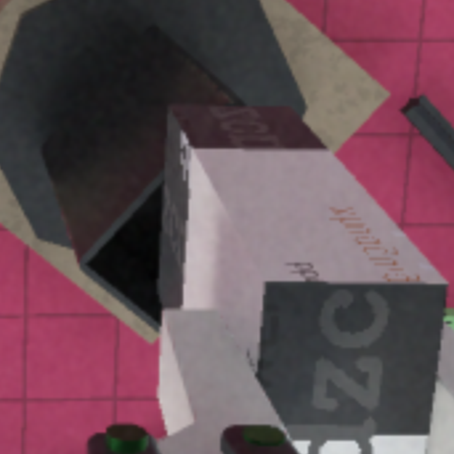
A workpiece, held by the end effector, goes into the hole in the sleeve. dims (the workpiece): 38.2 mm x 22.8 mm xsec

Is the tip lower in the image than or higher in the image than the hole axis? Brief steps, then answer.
Tip at (222, 201), hole at (203, 228)
Gap along the axis ≈ 1.0 mm
Pushed straight in, it lands at (221, 199)
Its miss has a component of 29.0 px up in the image
Scale that way ≈ 4.91 px/mm
Offset = 29.0 / 4.91 = 5.9 mm
So: higher
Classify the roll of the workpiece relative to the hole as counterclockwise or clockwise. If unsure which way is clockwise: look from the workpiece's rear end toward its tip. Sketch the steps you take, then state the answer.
Across its tip, its midline runs from (165, 200) to (279, 201)
Matched to the hole, that would run from (180, 165) to (263, 235)
So it's rolled about 40° counterclockwise
So: counterclockwise
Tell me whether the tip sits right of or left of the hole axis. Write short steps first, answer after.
Tip at (222, 201), hole at (203, 228)
Gap along the axis ≈ 1.0 mm
Pushed straight in, it lands at (221, 199)
Its miss has a component of 15.7 px right
Scale that way ≈ 5.15 px/mm
Offset = 15.7 / 5.15 = 3.0 mm
So: right
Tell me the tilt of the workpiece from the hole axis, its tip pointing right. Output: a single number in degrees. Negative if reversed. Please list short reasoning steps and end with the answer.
Tip at (222, 201)
50 mm back along its center line: (281, 309)
If it were straight, that would be at (296, 302)
The difference has a component of 14.1 px left
At about 6.43 px/mm, that's 14.1 / 6.43 = 2.2 mm
Its rear end leans asin(2.2 / 50) = 3° that way, so its tip points right
So: 3
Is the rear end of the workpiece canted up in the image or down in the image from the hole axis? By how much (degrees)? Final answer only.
down, 1°
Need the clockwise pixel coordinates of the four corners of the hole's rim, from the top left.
(228, 109), (323, 191), (179, 341), (85, 264)
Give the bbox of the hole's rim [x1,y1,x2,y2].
[85, 109, 323, 341]
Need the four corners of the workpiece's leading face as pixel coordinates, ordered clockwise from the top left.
(170, 106), (287, 108), (271, 291), (160, 289)
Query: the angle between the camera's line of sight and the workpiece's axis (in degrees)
22°
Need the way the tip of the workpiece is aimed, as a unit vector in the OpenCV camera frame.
[0.03, -0.29, 0.96]
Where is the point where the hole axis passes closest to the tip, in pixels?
(204, 230)
